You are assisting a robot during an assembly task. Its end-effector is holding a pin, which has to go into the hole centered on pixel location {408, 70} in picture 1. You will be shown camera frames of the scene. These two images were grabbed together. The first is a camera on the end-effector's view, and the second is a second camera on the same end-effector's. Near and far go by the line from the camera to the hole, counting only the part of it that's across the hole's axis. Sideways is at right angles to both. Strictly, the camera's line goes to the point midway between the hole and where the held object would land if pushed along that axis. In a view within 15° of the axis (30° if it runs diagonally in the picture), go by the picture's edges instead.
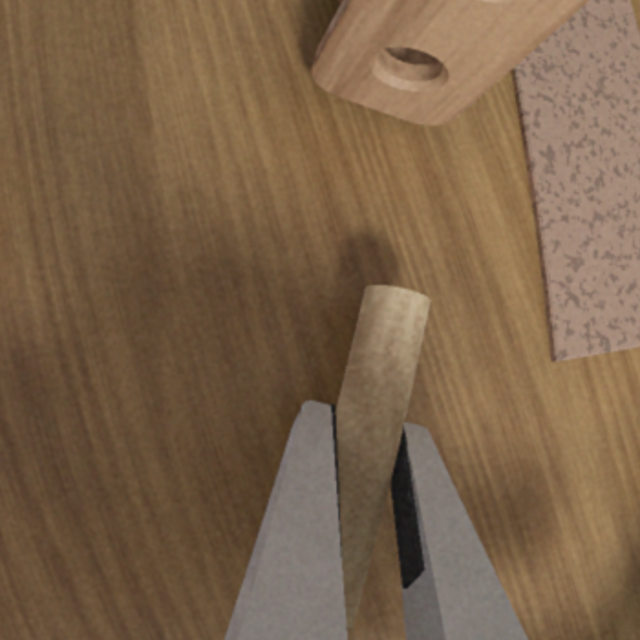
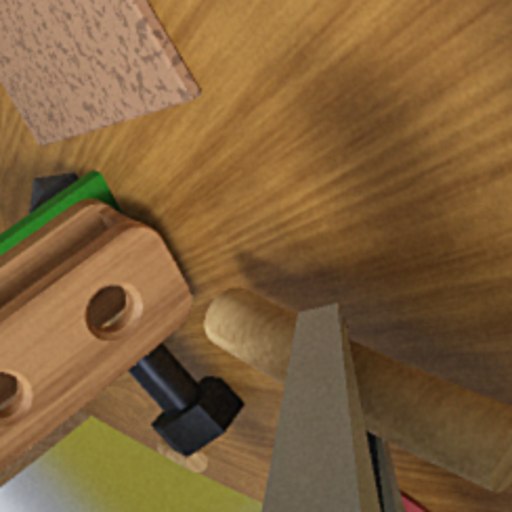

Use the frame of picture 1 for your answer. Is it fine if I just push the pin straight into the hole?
No. Shift the pin 7.0 mm to the left and 13.3 mm nearer to the camera. Then slide it straight in.
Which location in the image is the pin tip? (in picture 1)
(397, 294)
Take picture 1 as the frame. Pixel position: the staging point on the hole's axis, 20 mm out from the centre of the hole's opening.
(389, 159)
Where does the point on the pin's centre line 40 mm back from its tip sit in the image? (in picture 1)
(351, 494)
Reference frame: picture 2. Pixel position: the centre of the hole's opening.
(114, 311)
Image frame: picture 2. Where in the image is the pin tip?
(230, 316)
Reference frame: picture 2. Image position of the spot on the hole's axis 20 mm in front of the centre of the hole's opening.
(156, 342)
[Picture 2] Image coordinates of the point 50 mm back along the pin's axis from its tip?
(430, 417)
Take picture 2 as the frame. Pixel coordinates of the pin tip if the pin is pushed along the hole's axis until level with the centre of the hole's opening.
(127, 256)
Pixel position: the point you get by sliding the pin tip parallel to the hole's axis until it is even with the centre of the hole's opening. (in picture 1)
(435, 107)
